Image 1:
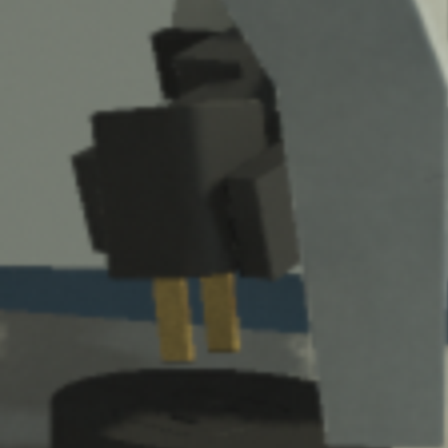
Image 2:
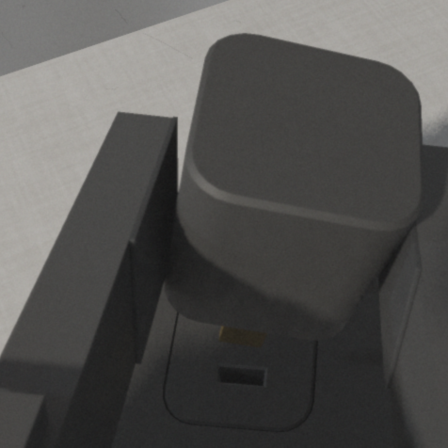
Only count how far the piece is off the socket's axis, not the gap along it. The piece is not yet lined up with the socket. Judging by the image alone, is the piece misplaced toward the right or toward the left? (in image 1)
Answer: Toward the left
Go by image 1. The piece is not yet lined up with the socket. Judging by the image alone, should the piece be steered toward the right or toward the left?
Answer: Toward the right
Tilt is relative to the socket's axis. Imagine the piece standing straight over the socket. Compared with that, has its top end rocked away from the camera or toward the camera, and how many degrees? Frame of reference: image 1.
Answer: Away from the camera, 6 degrees.
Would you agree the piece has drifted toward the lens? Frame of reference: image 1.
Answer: Yes
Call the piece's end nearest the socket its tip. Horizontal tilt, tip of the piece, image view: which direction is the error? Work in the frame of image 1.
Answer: Right
